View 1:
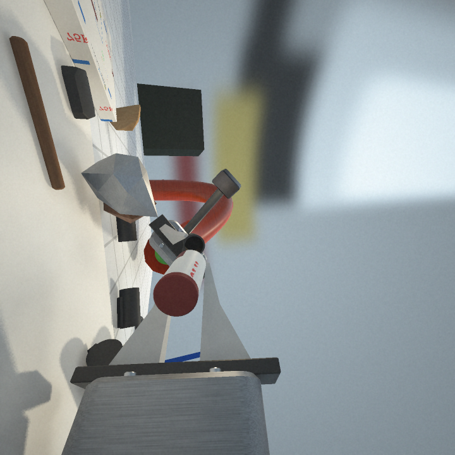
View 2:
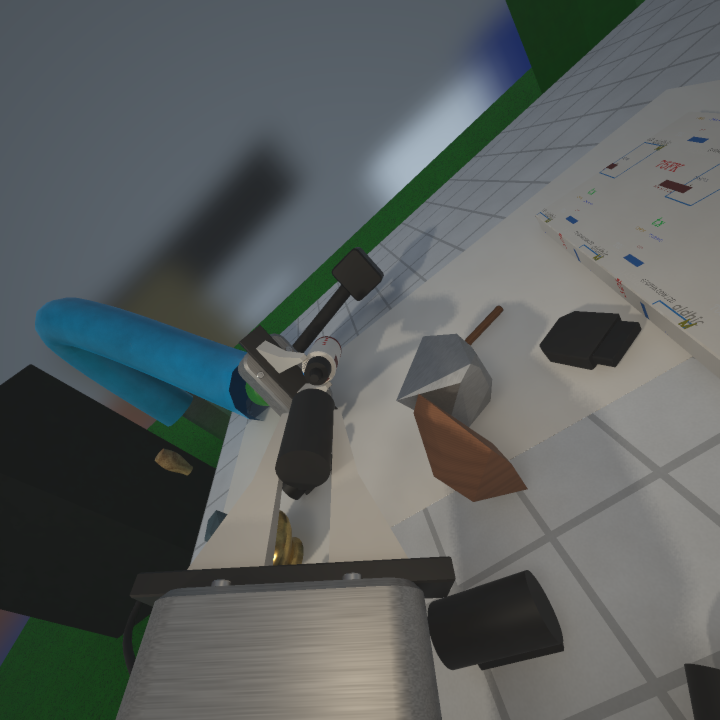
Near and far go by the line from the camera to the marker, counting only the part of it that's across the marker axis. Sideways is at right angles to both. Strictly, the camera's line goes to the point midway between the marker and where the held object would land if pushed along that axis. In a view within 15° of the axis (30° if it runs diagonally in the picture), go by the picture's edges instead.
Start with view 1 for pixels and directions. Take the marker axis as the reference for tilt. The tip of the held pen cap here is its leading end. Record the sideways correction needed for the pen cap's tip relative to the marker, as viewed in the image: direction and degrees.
Left, 6°
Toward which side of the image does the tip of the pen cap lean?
Right
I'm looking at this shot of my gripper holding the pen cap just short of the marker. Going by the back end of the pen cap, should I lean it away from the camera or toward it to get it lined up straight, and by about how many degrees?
Toward the camera, 13°
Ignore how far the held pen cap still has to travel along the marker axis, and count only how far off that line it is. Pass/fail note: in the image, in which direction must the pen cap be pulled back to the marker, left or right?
Right
